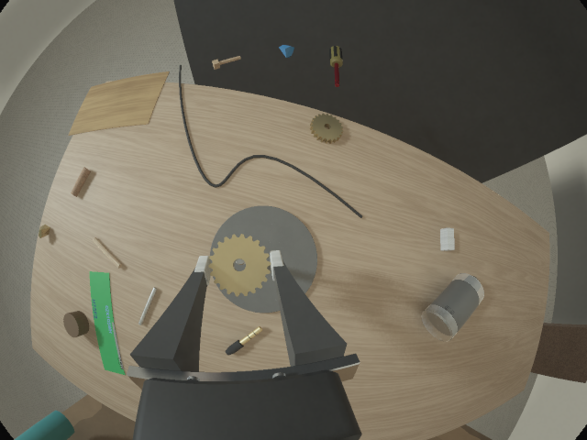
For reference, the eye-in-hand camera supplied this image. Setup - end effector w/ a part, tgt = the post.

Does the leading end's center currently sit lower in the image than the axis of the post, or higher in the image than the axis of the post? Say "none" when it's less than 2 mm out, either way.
Lower
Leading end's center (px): (240, 265)
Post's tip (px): (240, 259)
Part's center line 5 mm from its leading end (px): (239, 265)
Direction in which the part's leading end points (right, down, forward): [-0.14, 0.24, 0.96]
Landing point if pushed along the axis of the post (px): (241, 265)
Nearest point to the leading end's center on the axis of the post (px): (238, 259)
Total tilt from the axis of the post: 3°
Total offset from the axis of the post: 4.8 mm
